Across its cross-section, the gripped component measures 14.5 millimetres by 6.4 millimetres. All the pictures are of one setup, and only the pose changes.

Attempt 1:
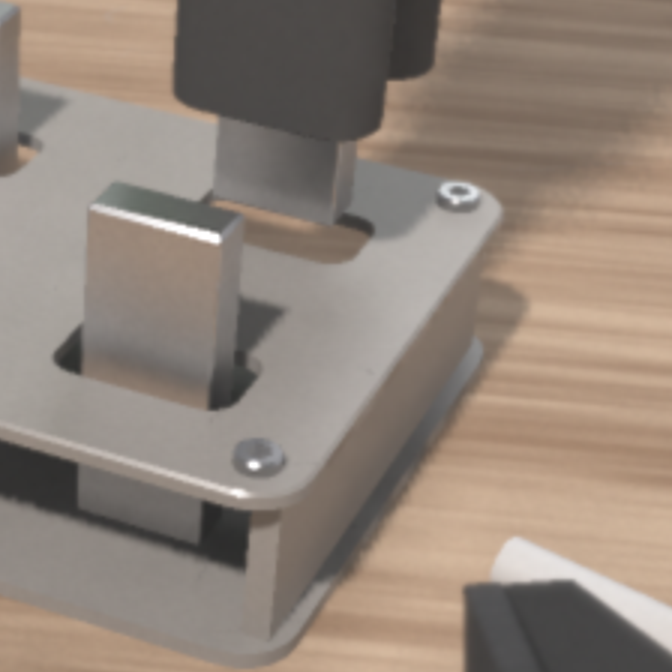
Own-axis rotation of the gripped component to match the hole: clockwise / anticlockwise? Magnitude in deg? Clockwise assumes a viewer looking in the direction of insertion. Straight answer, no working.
0°
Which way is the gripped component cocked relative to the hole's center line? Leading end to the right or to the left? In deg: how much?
0°
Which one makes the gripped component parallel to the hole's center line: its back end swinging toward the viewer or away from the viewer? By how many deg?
0°
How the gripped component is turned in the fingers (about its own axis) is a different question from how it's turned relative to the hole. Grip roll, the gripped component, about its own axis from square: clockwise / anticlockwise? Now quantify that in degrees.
0°
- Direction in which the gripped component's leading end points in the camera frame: [-0.03, 0.83, 0.55]
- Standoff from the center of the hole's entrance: 0.28 cm

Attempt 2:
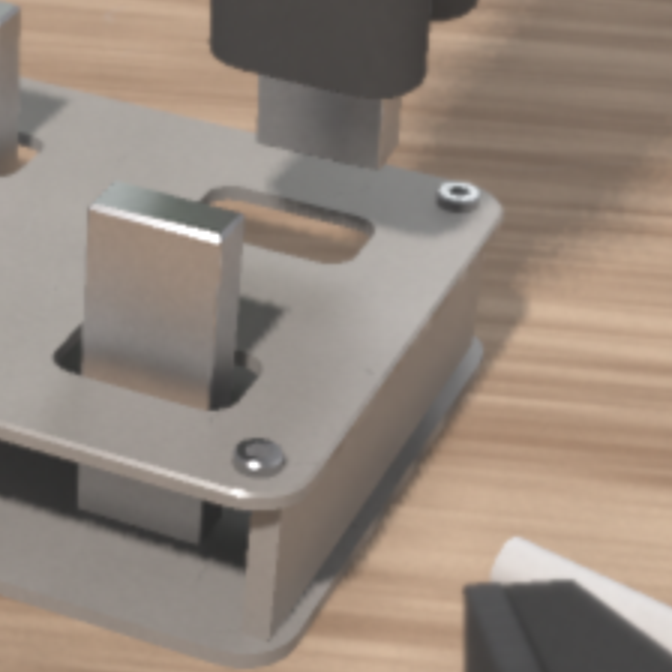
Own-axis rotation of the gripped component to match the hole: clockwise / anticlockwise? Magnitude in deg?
0°
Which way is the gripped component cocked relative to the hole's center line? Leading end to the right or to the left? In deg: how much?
Right, 2°
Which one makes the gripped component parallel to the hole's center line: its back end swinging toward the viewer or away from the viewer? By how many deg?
Away, 6°
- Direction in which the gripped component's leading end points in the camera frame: [0.02, 0.77, 0.64]
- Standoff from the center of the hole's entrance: 1.08 cm

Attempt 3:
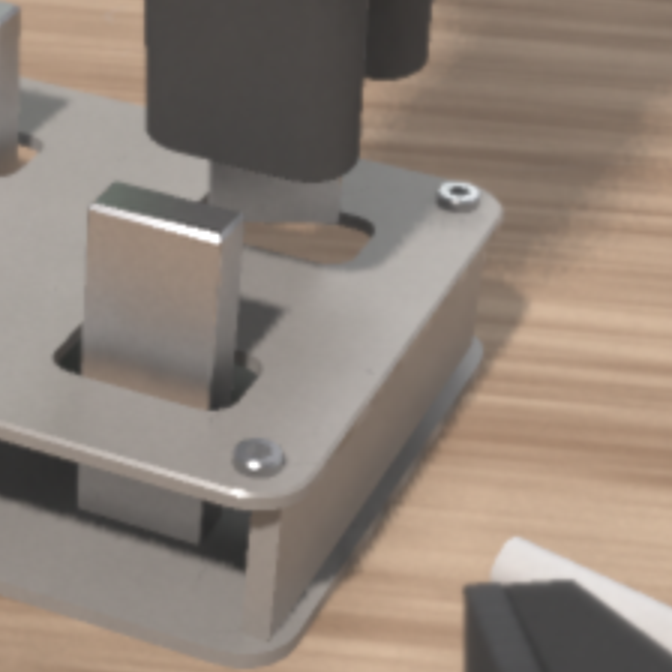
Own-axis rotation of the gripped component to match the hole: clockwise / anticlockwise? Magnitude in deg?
Clockwise, 21°
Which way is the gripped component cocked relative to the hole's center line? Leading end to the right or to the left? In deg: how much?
Right, 2°
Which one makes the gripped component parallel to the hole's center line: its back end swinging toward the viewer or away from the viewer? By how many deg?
Away, 7°
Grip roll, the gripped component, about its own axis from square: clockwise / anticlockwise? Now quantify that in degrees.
Anticlockwise, 21°
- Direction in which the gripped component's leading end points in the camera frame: [0.02, 0.77, 0.64]
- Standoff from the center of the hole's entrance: 0.30 cm

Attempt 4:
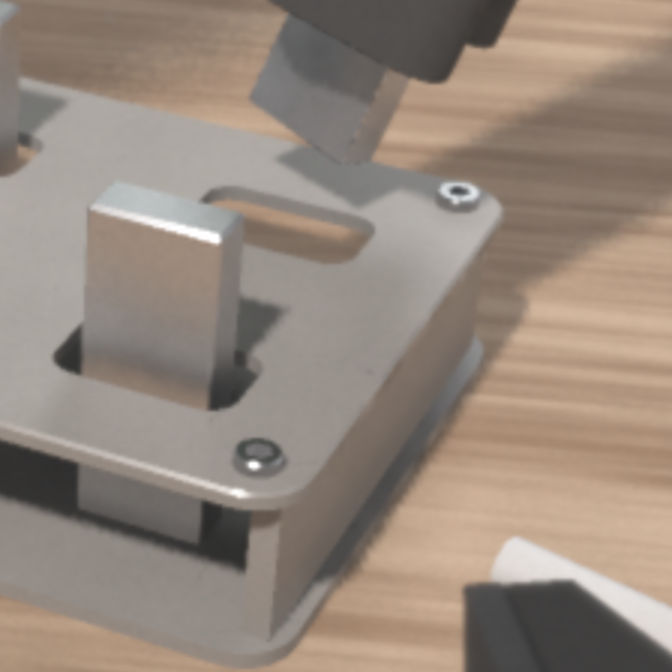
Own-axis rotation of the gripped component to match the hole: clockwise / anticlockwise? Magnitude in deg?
Anticlockwise, 17°
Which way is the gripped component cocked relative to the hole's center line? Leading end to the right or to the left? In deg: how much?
Left, 19°
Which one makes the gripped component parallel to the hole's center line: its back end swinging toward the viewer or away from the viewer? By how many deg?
Toward, 6°
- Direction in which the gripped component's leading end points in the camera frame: [-0.37, 0.80, 0.46]
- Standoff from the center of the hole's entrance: 0.90 cm

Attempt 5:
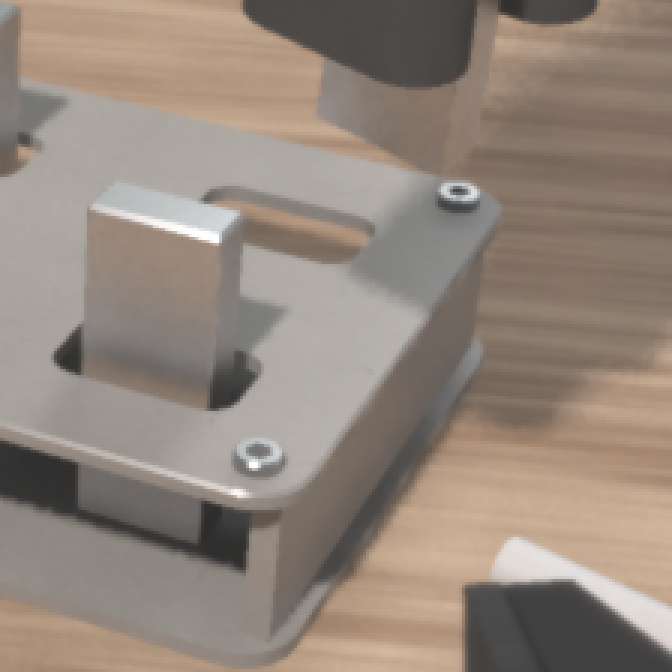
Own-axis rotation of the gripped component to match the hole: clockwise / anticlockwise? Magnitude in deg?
Anticlockwise, 13°
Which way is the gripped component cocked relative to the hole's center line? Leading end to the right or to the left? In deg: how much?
Left, 2°
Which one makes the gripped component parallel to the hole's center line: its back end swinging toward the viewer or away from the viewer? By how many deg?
Away, 10°
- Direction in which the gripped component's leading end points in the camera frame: [-0.04, 0.72, 0.69]
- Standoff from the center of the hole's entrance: 2.74 cm

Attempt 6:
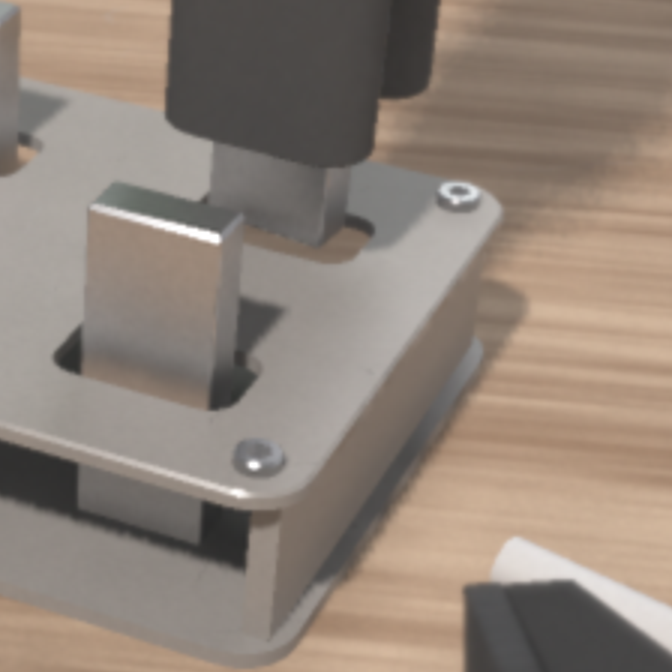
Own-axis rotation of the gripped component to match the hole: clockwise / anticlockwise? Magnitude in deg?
Anticlockwise, 7°
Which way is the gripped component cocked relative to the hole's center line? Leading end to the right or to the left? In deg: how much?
0°
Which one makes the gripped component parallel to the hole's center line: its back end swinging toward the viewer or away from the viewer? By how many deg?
Away, 1°
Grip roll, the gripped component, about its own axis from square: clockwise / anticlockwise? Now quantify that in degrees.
Clockwise, 7°
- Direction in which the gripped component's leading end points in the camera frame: [-0.04, 0.83, 0.56]
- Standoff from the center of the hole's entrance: 0.02 cm

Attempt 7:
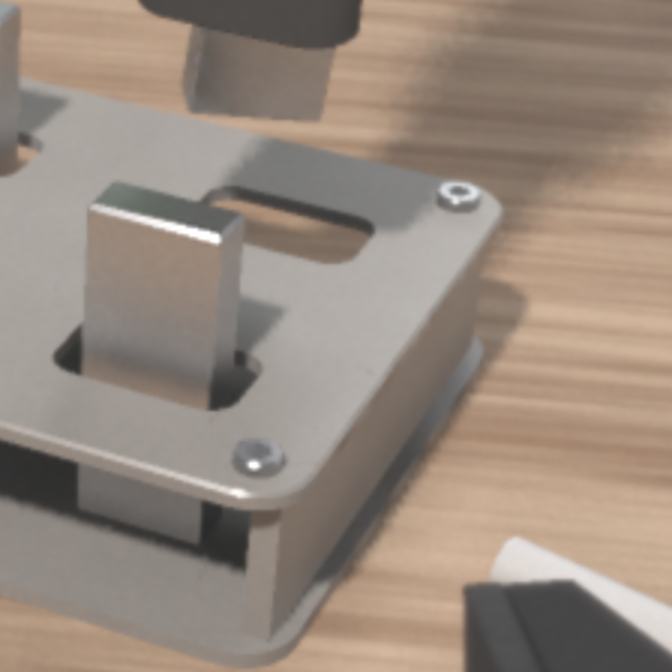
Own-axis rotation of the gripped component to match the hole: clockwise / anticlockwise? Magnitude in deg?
Clockwise, 31°
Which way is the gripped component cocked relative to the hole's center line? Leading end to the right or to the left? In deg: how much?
Left, 6°
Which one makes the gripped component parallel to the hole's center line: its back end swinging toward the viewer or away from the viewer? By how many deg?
Away, 2°
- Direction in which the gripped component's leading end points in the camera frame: [-0.13, 0.80, 0.58]
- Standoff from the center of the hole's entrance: 1.69 cm

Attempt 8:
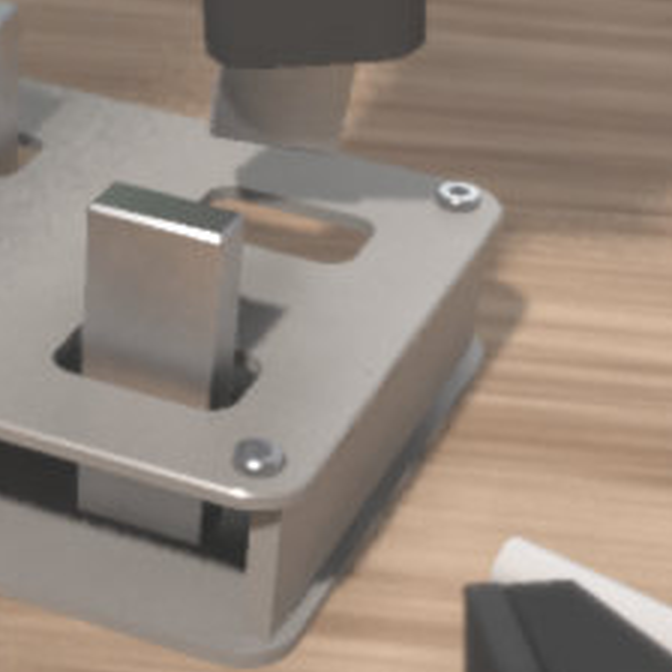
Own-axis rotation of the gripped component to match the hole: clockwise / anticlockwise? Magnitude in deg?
Clockwise, 23°
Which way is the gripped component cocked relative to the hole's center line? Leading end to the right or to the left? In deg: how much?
Left, 7°
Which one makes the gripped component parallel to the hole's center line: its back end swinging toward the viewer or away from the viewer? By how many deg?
Toward, 5°
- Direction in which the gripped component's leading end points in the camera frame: [-0.16, 0.86, 0.48]
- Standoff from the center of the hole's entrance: 1.00 cm
